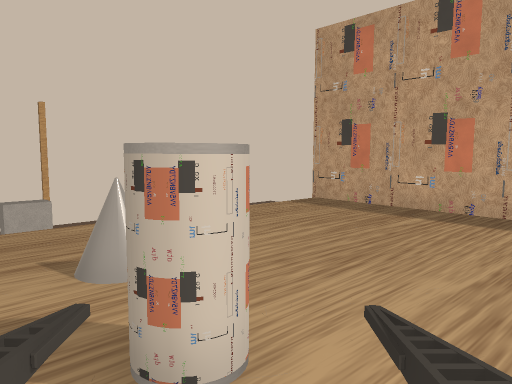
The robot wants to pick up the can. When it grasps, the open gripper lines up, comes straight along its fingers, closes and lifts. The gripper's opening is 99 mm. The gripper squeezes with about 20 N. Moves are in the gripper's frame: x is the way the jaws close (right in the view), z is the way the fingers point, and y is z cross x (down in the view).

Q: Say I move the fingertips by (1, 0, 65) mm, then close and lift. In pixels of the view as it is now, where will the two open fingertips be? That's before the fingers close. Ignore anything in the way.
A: (145, 260) and (332, 261)

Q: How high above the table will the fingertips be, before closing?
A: 61 mm

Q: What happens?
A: A finger hits the can on the way in.
